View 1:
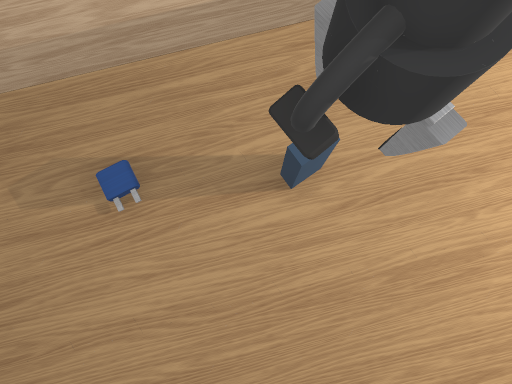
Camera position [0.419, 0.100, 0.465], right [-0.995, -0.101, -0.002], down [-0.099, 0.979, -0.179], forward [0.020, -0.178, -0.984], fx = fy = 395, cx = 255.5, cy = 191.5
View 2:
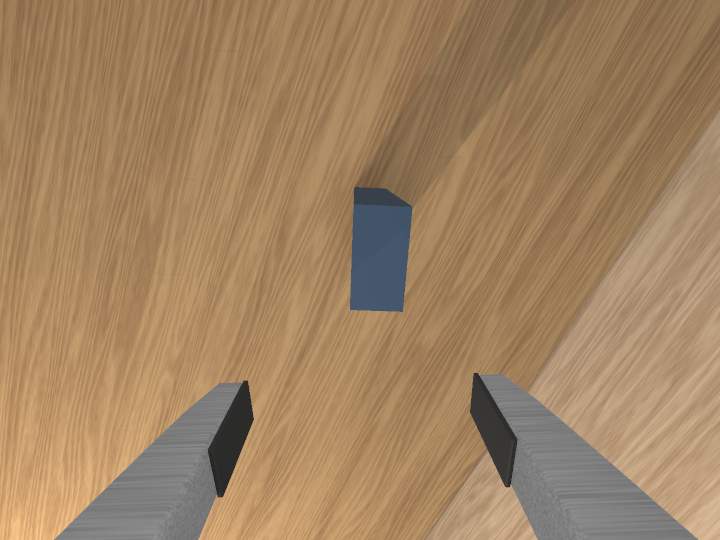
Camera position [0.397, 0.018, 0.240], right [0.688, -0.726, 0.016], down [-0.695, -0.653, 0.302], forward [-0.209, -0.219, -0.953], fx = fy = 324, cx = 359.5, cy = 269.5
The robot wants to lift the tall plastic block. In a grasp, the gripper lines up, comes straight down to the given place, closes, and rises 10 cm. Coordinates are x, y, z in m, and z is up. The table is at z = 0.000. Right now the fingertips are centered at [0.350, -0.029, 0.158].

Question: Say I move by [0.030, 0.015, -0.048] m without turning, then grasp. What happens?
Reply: It's held firmly, and lifts cleanly.

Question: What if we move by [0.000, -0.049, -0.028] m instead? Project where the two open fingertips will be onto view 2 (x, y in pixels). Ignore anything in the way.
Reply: [364, 419] and [523, 414]

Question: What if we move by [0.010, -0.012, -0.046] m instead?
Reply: [317, 330] and [469, 325]
